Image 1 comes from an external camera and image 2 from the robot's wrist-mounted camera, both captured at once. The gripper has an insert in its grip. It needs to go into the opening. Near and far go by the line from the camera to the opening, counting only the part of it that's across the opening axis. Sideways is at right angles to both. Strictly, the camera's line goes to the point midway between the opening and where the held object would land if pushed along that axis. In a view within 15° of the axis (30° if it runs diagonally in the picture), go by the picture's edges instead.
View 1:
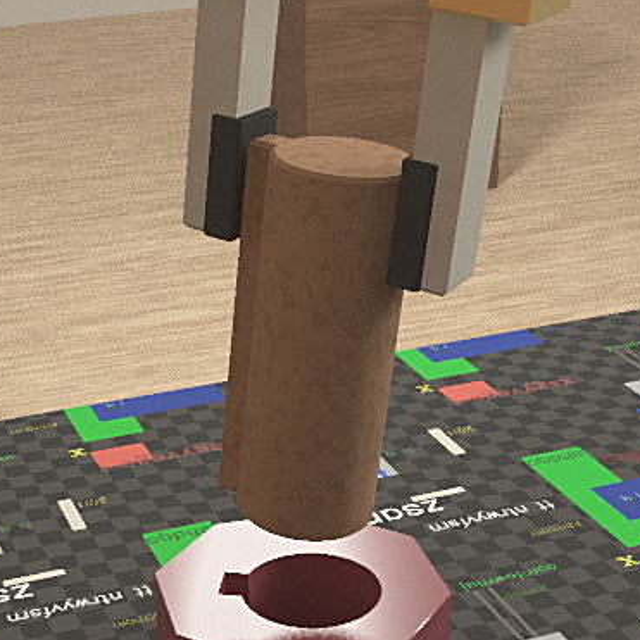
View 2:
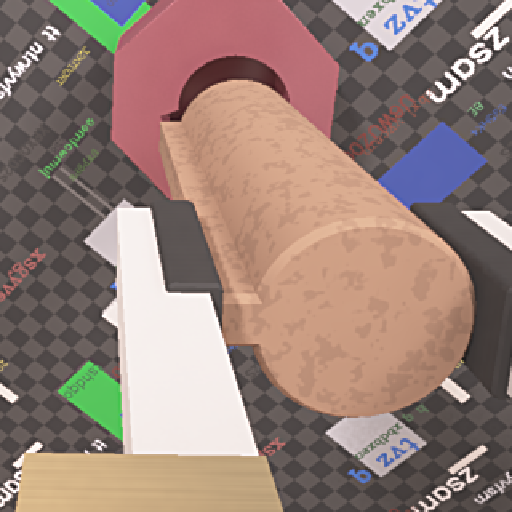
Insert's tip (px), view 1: (304, 508)
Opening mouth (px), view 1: (311, 589)
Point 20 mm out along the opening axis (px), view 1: (311, 529)
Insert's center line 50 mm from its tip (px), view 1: (323, 345)
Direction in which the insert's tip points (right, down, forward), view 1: [-0.08, 0.89, 0.44]
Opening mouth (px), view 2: (233, 109)
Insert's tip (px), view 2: (236, 135)
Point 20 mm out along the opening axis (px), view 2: (240, 127)
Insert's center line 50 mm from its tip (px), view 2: (279, 198)
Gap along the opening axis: 26 mm
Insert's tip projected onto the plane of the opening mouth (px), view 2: (228, 109)
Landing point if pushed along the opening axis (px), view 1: (304, 588)
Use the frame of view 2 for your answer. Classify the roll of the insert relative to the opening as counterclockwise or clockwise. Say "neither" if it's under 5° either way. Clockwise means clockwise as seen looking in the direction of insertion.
Clockwise
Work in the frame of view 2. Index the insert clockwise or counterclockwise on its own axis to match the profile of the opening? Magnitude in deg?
Counterclockwise, 21.1°
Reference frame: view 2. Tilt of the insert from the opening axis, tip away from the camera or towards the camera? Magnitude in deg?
Away, 0.8°
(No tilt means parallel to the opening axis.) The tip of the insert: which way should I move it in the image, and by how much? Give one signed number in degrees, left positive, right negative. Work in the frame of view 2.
-6.1°
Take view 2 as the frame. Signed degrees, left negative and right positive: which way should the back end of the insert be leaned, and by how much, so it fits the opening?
-6.1°
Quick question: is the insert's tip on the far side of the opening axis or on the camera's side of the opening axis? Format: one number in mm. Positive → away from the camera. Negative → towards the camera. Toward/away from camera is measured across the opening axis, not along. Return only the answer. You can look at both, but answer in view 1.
+1
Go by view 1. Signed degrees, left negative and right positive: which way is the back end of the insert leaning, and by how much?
+6.1°
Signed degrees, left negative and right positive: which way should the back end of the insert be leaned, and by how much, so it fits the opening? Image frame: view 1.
-6.1°
